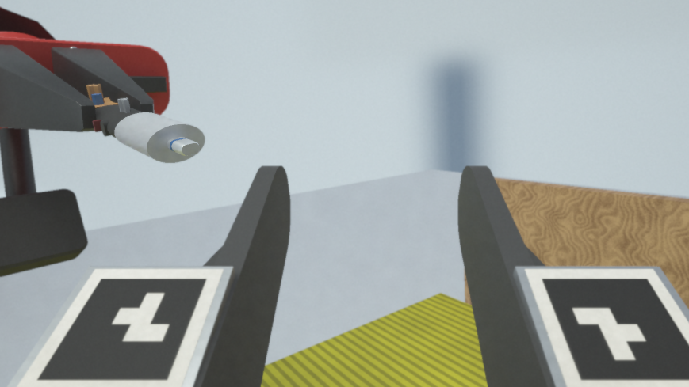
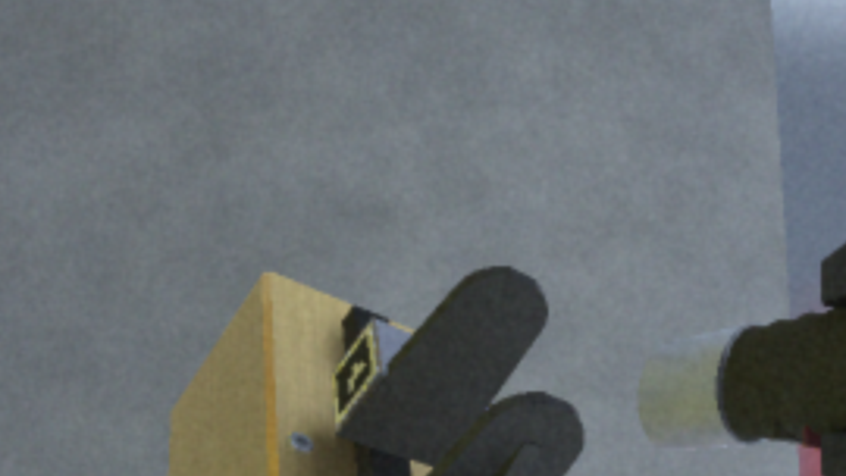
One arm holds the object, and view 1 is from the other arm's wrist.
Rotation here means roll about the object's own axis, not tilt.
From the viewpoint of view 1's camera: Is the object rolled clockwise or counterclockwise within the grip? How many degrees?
counterclockwise, 7 degrees
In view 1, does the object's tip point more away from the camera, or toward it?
toward
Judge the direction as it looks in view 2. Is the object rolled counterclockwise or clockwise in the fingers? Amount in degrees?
clockwise, 7 degrees
